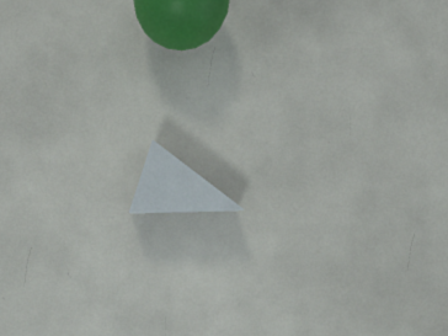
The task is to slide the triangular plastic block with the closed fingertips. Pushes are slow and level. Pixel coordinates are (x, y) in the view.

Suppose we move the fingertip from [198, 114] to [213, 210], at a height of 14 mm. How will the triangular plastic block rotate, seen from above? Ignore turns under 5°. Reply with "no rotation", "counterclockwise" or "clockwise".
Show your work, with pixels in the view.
In the view, it goes mostly down.
The center of mass is at [174, 189].
The push's line passes right of the center of mass.
Pushing down, right of the center of mass, turns it clockwise.
Answer: clockwise
